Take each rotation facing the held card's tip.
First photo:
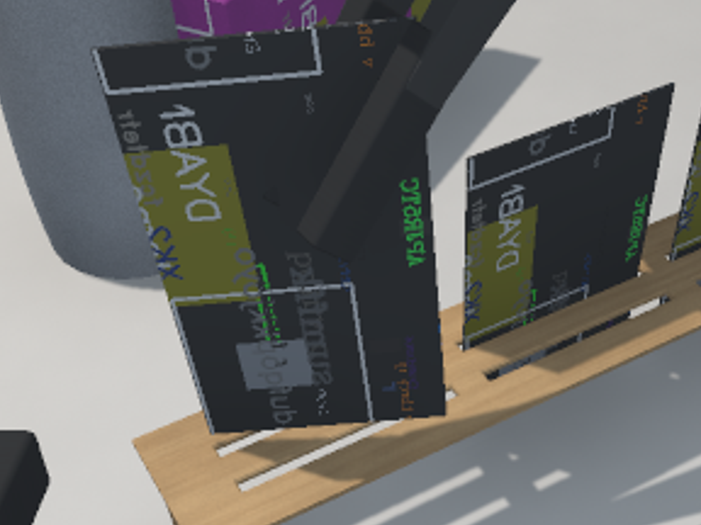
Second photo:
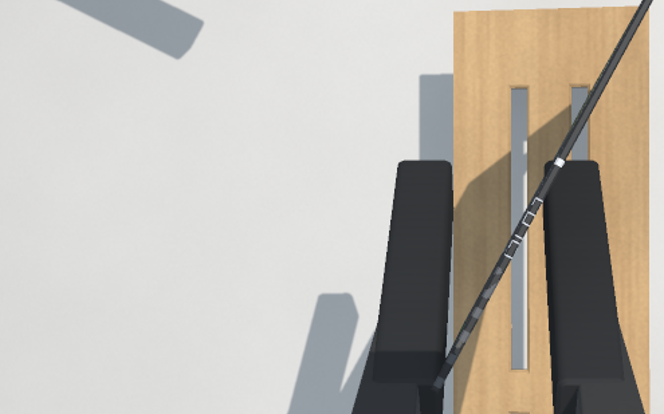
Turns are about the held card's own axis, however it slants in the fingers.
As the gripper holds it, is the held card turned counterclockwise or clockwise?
counterclockwise

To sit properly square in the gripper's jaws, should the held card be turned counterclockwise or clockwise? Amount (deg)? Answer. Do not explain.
clockwise, 29°
